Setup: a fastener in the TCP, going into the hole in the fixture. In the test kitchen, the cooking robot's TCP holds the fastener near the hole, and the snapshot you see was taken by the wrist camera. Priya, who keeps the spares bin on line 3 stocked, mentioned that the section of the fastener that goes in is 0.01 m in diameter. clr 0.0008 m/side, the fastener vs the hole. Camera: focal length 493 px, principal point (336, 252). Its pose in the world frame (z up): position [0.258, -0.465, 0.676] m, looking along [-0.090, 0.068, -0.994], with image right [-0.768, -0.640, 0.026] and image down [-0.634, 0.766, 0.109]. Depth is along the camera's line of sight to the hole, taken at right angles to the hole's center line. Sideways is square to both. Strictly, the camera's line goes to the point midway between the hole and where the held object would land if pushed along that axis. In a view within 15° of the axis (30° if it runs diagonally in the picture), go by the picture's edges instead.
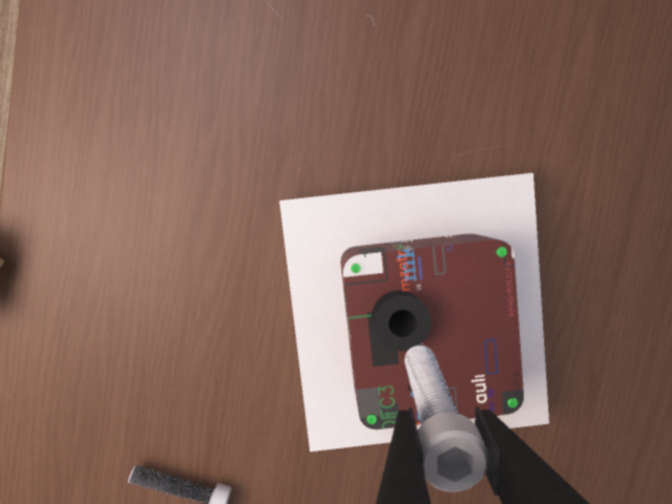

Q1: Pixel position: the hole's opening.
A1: (402, 323)
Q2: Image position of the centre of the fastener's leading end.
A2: (419, 358)
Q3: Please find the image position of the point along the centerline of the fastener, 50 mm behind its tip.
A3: (451, 453)
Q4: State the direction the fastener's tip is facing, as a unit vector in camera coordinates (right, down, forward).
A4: [0.02, -0.22, 0.98]
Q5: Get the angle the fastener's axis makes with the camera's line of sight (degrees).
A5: 26°
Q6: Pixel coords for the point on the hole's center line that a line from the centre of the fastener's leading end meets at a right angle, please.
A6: (422, 354)
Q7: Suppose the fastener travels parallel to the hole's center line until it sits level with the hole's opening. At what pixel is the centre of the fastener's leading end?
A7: (400, 327)
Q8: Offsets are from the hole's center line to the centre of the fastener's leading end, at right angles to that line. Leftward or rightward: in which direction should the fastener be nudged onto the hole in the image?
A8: Rightward
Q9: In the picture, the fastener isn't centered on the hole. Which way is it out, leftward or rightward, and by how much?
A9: Leftward, 1.4 mm
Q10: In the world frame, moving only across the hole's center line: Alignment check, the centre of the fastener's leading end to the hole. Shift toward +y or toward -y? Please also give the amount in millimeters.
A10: -y, 1.6 mm
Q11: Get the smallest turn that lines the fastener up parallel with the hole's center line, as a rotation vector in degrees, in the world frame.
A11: [7, 2, 0]
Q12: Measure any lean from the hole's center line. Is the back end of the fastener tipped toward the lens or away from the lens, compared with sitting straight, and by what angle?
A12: Away from the lens, 4°
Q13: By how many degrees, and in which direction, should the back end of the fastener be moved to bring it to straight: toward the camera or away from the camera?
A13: 4°, toward the camera
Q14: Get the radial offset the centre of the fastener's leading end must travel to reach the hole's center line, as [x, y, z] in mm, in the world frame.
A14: [0.3, -1.6, 0.0]
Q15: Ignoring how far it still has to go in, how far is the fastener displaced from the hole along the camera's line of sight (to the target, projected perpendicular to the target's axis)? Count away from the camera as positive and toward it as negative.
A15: +0.8 mm
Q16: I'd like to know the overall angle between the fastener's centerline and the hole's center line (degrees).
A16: 7°
